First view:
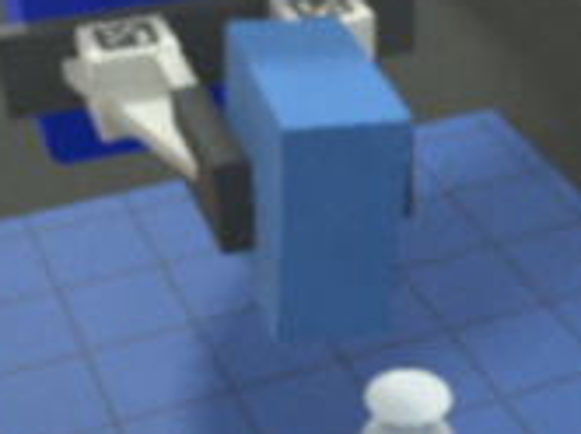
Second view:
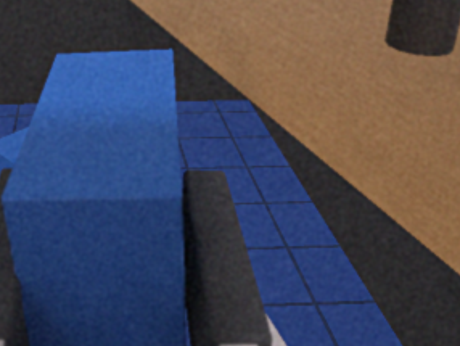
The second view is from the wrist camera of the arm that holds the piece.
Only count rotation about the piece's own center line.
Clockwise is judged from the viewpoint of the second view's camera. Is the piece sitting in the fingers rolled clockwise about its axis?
no
